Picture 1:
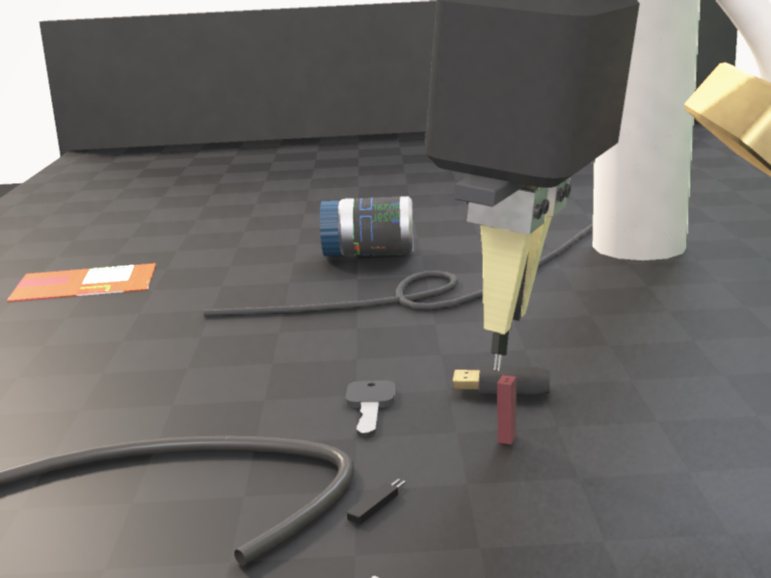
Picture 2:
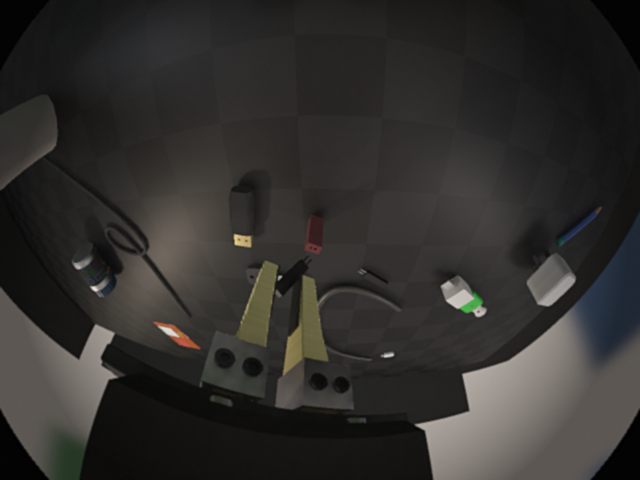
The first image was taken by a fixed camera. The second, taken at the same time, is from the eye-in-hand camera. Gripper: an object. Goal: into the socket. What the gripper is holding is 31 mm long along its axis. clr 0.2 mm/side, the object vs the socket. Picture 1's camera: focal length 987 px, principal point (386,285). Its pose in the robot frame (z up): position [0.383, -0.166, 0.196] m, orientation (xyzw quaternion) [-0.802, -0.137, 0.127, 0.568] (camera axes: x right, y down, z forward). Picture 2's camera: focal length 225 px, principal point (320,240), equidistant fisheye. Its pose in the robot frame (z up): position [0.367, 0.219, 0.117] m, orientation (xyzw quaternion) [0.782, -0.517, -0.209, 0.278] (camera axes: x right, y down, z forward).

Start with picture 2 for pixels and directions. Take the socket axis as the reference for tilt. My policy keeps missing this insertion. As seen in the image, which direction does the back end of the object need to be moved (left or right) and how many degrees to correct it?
Right, 26 degrees
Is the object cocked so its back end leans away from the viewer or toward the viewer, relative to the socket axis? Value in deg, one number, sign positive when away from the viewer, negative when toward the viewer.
-8
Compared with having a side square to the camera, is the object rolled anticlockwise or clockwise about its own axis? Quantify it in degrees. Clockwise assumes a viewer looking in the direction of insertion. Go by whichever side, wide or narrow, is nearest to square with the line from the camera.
Hard to tell from this view: probably between 40° clockwise and 14° anticlockwise. I'd look again from closer, or from another side.
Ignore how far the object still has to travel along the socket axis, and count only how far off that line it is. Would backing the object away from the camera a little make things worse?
Yes
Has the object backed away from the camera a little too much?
Yes
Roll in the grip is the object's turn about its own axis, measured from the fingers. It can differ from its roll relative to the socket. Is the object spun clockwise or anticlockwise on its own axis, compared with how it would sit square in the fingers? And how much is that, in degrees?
Can't tell exactly from this view: somewhere between 32° clockwise and 7° anticlockwise. A closer look or another angle would help.
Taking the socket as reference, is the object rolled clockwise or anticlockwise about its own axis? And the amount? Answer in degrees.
Can't tell exactly from this view: probably between 44° clockwise and 5° clockwise. I'd look again from closer, or from another side.
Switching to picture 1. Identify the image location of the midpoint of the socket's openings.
(506,379)
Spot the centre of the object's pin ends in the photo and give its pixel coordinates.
(497,370)
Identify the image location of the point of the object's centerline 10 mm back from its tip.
(499,346)
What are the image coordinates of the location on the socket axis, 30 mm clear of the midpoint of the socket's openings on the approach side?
(505,311)
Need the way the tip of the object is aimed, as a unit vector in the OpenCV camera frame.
[-0.11, 0.99, -0.11]
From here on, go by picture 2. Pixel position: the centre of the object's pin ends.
(309,257)
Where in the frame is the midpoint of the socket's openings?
(313,248)
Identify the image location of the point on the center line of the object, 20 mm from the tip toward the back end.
(289,278)
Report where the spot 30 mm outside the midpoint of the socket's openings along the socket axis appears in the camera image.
(309,293)
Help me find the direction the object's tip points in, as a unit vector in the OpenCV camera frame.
[0.46, -0.45, 0.77]
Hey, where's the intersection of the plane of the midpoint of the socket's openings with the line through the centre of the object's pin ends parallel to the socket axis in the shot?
(310,253)
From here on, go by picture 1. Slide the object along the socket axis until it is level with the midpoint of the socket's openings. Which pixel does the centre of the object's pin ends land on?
(497,378)
